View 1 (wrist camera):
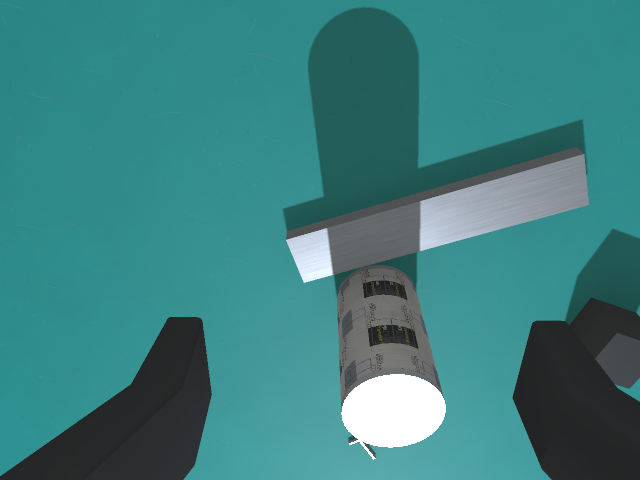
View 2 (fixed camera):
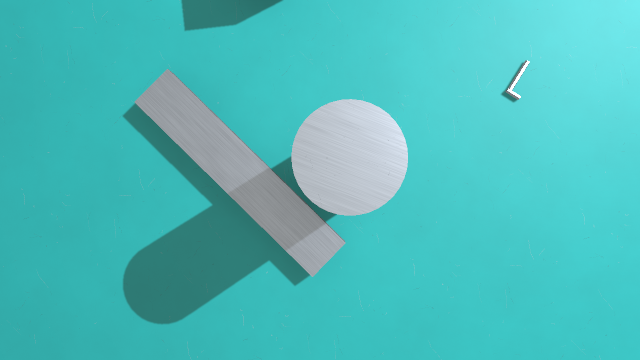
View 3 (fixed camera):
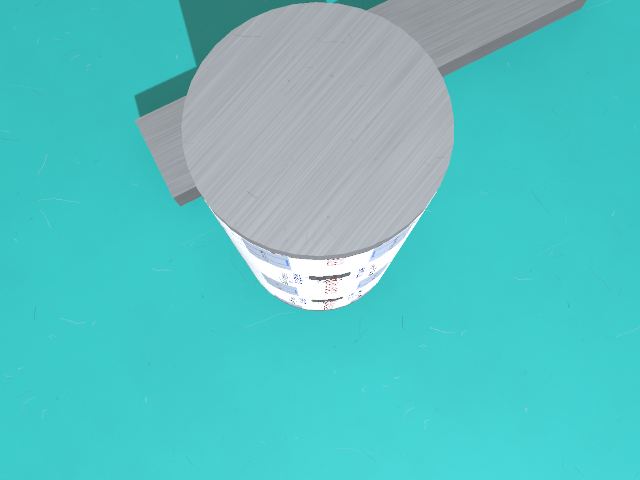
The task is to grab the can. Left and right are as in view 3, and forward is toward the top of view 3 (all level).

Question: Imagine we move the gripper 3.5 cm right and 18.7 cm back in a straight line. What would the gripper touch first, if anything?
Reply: Nothing
